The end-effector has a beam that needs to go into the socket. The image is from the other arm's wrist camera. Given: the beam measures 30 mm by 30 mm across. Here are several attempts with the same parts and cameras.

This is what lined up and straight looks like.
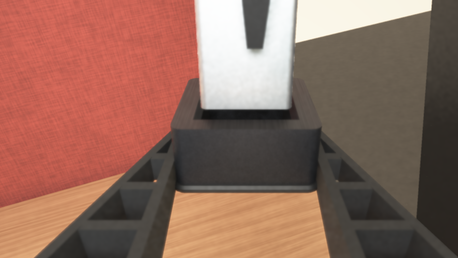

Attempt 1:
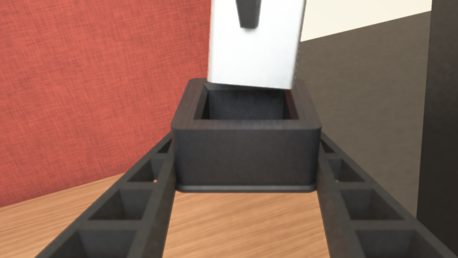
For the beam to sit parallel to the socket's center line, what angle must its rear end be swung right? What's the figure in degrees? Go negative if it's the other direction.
-5

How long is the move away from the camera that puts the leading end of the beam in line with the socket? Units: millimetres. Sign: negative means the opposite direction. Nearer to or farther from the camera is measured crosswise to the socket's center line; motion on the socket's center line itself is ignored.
-8.0

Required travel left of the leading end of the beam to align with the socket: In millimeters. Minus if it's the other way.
1.2

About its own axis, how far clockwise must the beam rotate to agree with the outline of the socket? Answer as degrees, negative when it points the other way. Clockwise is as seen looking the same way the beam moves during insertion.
1

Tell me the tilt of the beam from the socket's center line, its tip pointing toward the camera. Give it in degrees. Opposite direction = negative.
4

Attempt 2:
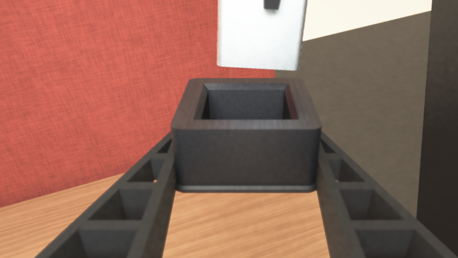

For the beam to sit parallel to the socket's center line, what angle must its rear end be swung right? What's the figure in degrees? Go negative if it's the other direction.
-3

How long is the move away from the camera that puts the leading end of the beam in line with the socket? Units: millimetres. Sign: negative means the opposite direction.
-17.3

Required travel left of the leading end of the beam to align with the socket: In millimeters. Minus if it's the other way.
4.0

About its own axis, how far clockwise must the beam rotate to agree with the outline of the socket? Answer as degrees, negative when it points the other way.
0

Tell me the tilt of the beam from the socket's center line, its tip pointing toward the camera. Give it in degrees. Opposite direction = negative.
0

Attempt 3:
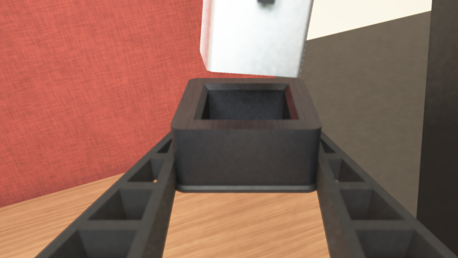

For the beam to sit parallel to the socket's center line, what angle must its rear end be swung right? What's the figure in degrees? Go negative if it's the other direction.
-7

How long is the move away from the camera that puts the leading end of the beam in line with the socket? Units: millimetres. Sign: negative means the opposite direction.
2.3

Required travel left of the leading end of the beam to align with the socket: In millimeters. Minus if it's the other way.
0.1

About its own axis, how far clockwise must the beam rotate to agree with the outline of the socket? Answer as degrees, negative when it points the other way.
10

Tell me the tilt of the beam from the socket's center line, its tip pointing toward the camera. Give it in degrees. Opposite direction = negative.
4

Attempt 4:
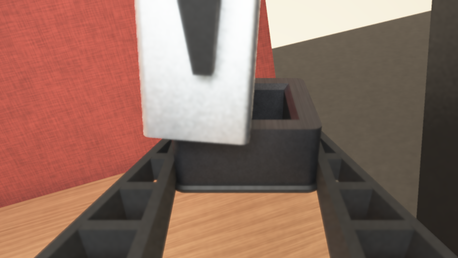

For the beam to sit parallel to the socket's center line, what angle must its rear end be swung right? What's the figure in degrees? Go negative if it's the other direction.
-4

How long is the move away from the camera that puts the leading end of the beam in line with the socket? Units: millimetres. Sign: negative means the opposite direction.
19.9

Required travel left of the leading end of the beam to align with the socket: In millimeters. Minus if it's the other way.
-14.6

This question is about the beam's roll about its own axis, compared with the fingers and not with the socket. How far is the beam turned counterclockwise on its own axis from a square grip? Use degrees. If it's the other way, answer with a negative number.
0

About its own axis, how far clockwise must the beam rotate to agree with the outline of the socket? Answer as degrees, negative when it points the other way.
-3

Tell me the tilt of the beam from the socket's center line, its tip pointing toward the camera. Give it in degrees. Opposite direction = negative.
2

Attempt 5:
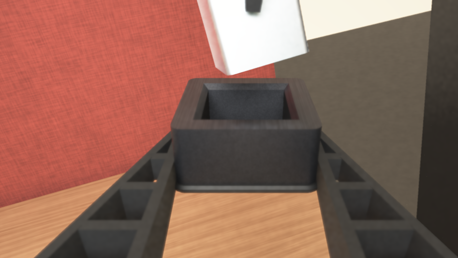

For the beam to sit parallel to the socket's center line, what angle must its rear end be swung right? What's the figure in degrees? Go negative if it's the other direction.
14

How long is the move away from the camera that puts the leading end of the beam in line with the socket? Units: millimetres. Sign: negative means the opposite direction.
-10.1

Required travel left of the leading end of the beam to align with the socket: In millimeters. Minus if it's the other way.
4.5

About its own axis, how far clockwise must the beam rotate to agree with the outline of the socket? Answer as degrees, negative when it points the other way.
14

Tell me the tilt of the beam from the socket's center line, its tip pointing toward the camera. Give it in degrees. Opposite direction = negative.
8

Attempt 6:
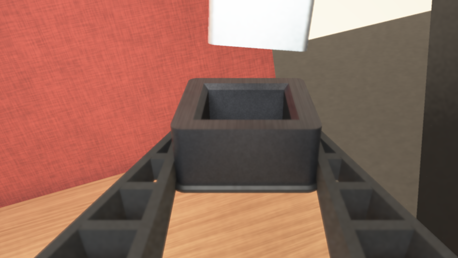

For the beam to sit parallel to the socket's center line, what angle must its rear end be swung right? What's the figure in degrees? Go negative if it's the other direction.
-4

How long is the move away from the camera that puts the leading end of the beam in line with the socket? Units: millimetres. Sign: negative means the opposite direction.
1.5

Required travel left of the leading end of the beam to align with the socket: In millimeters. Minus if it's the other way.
3.5

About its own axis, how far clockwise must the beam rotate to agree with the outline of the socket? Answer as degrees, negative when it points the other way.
0

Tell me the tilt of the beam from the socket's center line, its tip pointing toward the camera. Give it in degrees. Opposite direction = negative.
0
